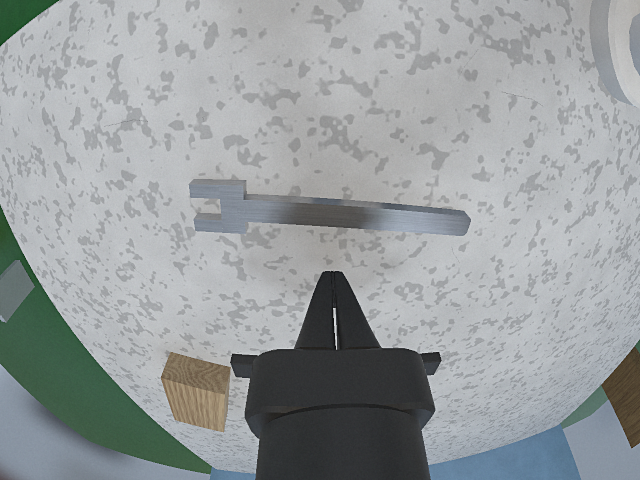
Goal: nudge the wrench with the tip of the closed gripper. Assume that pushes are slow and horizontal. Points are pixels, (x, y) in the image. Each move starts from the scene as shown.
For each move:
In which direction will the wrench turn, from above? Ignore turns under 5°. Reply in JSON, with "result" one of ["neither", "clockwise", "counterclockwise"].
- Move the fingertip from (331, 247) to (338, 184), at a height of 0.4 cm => {"result": "counterclockwise"}
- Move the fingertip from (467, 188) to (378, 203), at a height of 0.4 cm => {"result": "neither"}
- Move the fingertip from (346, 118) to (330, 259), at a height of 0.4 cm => {"result": "clockwise"}
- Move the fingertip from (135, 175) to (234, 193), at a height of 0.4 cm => {"result": "neither"}
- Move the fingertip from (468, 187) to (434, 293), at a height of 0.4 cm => {"result": "clockwise"}
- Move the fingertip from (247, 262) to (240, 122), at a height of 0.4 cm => {"result": "clockwise"}
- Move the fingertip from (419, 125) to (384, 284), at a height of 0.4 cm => {"result": "clockwise"}
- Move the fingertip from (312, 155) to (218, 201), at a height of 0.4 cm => {"result": "counterclockwise"}
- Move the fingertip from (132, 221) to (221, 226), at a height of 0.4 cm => {"result": "neither"}
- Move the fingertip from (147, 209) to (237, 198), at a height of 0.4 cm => {"result": "neither"}
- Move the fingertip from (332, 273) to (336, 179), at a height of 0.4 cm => {"result": "counterclockwise"}
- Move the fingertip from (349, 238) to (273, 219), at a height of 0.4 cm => {"result": "neither"}
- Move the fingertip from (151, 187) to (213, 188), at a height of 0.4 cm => {"result": "neither"}
